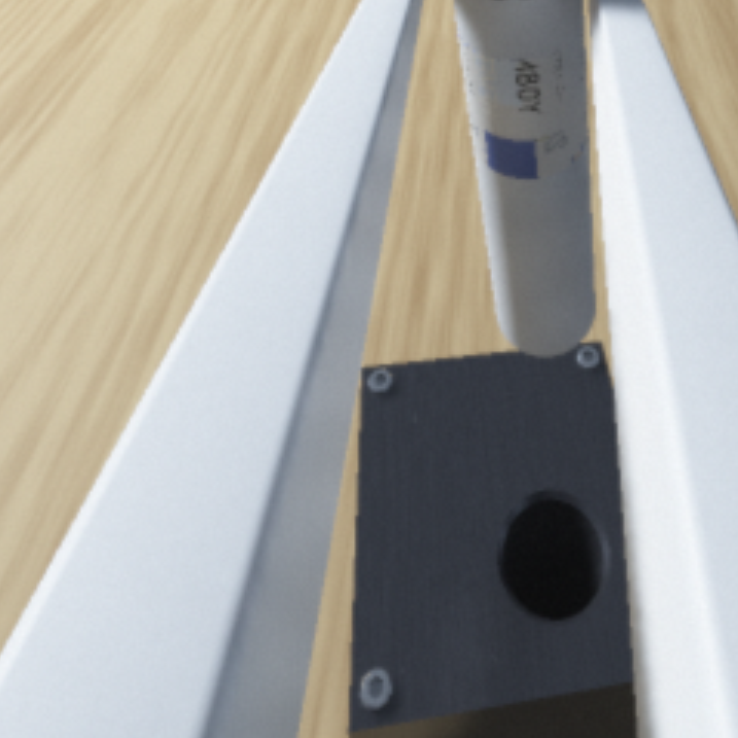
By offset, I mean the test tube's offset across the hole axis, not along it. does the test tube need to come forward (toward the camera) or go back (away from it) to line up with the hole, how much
forward, 17 mm

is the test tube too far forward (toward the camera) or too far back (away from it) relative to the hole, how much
too far back, 17 mm

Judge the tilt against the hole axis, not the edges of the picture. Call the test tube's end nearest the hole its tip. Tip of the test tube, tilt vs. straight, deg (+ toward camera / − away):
-4.3°

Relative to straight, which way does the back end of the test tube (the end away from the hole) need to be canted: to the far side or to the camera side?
Far side

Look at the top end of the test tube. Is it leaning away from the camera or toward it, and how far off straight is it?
Toward the camera, 4.3 degrees

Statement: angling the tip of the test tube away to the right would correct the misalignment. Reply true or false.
false

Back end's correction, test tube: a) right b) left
a

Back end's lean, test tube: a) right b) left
b

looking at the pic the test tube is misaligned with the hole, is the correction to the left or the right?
to the right
